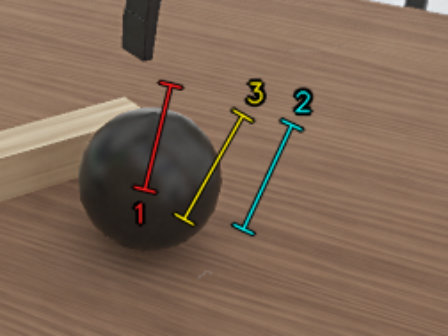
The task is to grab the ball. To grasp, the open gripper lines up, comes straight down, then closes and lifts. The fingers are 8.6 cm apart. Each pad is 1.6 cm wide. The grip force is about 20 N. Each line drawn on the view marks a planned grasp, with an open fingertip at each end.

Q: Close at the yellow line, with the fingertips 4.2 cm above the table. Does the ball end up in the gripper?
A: No
